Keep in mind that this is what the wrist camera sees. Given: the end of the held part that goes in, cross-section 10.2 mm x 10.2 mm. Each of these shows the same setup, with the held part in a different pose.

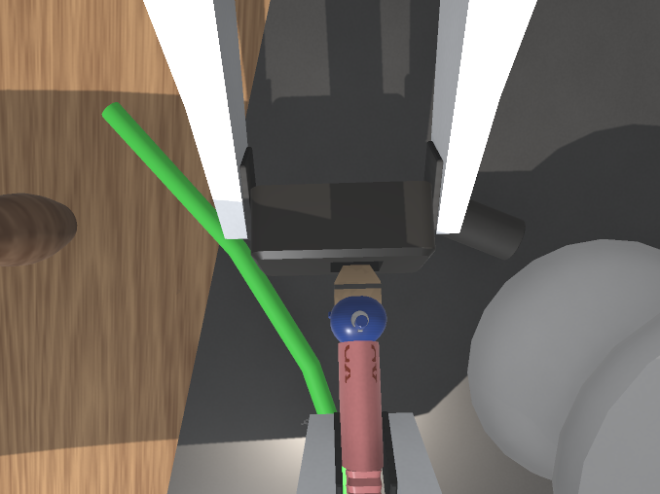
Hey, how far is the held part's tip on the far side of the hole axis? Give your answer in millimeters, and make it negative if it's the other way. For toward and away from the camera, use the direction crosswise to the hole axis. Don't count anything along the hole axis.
0.0
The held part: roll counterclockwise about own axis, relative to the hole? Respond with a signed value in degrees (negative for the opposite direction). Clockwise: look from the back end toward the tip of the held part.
0
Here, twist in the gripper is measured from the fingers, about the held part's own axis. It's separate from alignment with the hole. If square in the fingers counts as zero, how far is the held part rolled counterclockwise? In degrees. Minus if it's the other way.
0
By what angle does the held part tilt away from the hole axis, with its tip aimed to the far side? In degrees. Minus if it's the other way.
0
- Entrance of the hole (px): (355, 267)

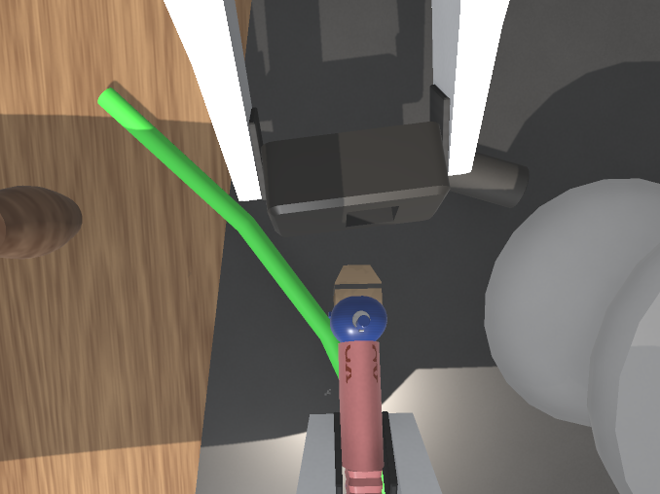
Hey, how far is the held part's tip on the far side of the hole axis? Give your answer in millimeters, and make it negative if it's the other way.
1.0
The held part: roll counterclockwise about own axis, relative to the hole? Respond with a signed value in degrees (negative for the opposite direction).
-2
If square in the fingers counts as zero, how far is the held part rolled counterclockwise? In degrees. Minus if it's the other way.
-2
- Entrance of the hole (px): (371, 216)

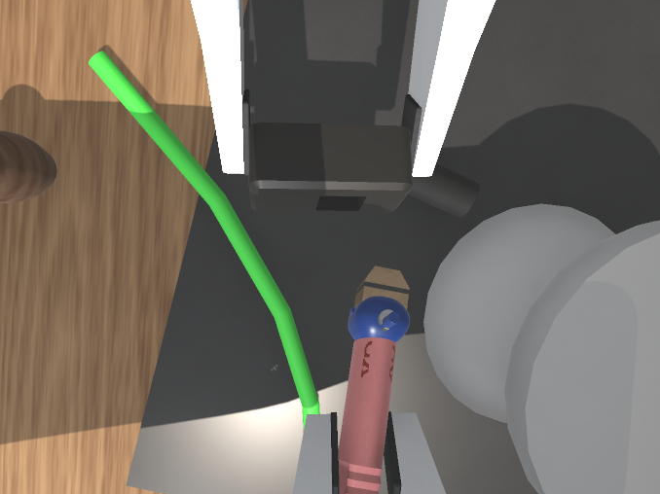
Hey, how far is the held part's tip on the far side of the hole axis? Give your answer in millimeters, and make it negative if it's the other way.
-6.8
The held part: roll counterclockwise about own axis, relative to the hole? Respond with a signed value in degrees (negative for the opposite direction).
-1
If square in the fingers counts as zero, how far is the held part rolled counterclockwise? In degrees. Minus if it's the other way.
-8
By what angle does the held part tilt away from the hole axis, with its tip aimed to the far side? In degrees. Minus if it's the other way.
6
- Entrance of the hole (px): (340, 203)
